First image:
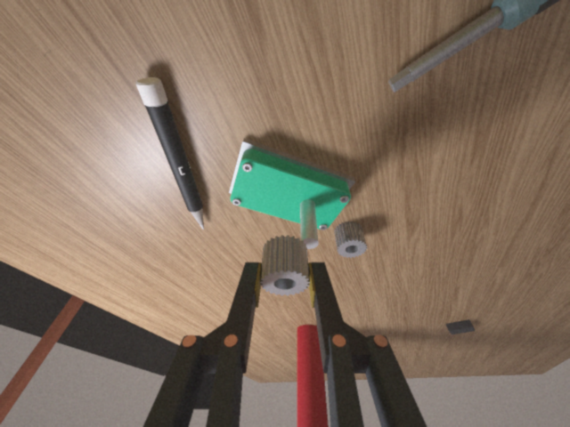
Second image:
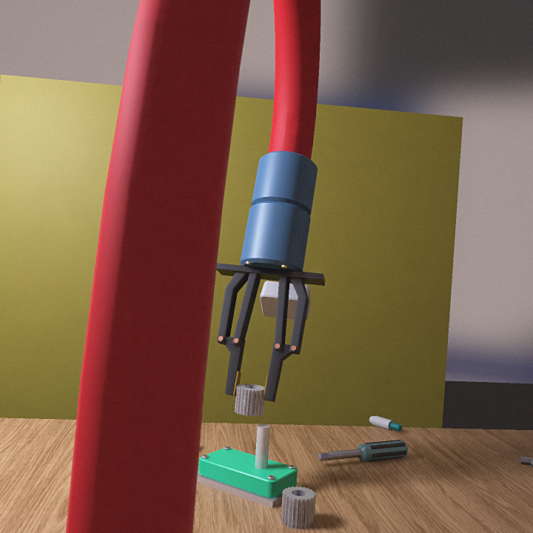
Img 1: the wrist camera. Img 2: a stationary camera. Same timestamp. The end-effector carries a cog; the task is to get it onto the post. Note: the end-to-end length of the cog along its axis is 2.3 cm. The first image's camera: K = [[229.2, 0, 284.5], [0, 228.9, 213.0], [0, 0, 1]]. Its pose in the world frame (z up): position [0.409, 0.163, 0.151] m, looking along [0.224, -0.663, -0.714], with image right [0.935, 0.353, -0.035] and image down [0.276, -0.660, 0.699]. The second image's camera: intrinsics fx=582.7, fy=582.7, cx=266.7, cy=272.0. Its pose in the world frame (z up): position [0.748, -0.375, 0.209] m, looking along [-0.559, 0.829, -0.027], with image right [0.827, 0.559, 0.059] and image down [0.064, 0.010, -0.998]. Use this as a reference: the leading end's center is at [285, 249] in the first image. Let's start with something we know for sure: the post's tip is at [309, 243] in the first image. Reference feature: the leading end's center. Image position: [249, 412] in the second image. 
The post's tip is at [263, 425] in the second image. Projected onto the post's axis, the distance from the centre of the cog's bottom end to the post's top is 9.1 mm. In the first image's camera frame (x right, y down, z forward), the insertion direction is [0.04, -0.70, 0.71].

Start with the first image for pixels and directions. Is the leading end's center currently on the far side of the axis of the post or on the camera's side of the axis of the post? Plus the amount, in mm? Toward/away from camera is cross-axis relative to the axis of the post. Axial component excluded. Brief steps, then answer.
The first image: leading end at [285, 249], post at [309, 243]
The second image: leading end at [249, 412], post at [263, 425]
Let g be the gap along the axis, d the offset away from the first image's camera, and s the offset to the right in the first image
s ≈ -15.4 mm
In the first image it looks 2.8 mm out along the axis: 0.79 g + 0.62 d + 0.04 s = 2.8
In the second image it looks 11.2 mm out along the axis: 0.96 g - 0.28 d - 0.05 s = 11.2
Solving: g = 9.1 mm, d = -6.1 mm
Answer: camera's side, 6.1 mm
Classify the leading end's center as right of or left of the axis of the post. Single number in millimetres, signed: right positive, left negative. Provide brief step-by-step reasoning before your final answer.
Leading end at [285, 249], post at [309, 243]
Gap along the axis ≈ 9.1 mm
Pushed straight on, it lands at [285, 237]
Its miss has a component of 24.1 px left
Scale that way ≈ 1.56 px/mm
Offset = 24.1 / 1.56 = 15.4 mm
Answer: -15.4
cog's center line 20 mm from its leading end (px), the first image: [285, 278]
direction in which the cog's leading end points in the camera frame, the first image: [0.00, -0.70, 0.72]
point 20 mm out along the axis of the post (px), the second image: [265, 403]
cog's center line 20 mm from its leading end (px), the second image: [251, 390]
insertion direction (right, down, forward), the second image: [-0.06, 1.00, 0.03]
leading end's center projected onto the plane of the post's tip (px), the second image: [248, 422]
